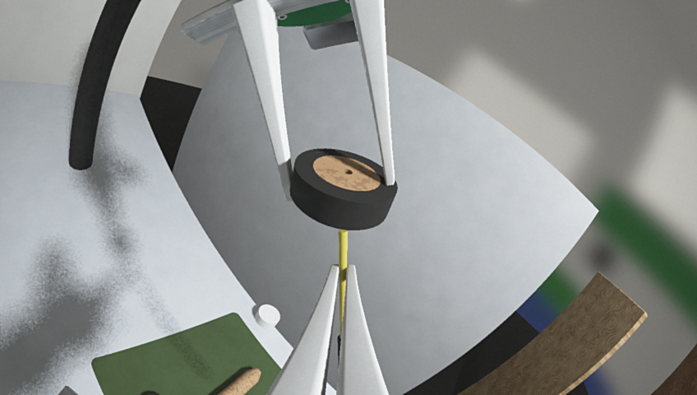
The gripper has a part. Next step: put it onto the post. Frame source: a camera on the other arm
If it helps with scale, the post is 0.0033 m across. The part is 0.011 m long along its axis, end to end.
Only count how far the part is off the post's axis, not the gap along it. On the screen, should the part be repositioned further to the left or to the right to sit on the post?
It should be repositioned further to the right.
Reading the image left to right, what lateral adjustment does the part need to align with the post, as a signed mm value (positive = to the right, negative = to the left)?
+1.2 mm
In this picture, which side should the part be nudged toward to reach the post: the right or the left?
It should be nudged toward the right.
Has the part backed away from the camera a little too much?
Yes
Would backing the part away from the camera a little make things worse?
Yes
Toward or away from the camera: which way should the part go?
Toward the camera
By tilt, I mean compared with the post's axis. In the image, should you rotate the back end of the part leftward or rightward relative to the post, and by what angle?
Leftward, 14°
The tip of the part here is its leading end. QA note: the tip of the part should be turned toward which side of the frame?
Right
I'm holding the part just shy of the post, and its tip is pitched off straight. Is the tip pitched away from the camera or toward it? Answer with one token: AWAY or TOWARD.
AWAY
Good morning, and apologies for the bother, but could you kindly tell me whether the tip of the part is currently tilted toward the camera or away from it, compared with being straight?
Away
